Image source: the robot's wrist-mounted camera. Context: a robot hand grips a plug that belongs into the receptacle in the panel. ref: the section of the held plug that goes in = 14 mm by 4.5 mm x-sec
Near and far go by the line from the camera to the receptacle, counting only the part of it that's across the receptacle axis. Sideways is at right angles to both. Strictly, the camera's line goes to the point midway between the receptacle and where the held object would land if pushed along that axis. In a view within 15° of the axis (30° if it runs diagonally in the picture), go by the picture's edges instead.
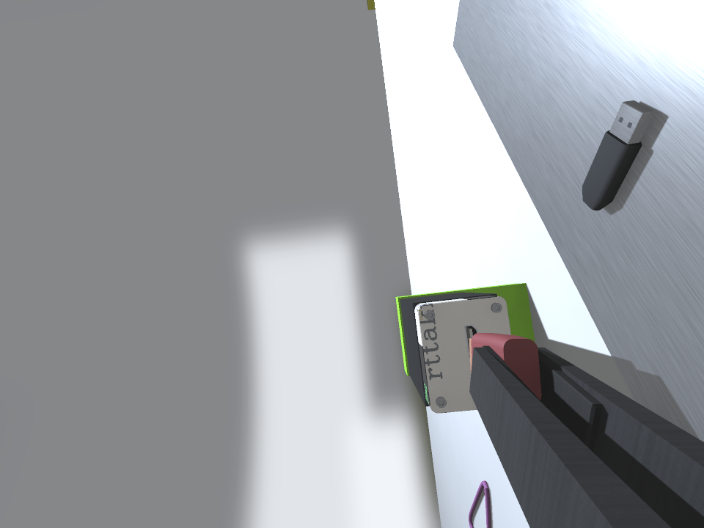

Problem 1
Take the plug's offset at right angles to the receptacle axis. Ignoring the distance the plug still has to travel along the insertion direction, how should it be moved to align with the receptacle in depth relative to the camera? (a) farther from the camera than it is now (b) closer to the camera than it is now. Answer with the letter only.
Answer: a

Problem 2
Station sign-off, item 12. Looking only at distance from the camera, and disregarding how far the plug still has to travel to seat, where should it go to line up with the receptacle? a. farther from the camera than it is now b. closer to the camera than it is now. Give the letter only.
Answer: a

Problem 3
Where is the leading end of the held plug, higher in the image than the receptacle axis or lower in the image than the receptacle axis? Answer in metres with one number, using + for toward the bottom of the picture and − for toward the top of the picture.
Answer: 0.0056

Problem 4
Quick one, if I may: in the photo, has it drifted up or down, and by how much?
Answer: Down, 5.6 mm

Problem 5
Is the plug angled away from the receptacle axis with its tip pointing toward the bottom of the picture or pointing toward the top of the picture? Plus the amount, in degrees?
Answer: Down, 6 degrees

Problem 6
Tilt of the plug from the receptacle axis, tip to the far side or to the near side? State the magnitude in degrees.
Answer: Near side, 1 degree

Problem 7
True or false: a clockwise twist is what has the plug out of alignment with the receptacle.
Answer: True
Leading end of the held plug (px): (475, 357)
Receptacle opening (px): (472, 340)
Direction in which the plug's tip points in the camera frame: [-0.01, 0.14, 0.99]
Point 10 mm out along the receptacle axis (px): (479, 344)
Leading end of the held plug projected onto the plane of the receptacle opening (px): (449, 340)
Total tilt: 6 degrees
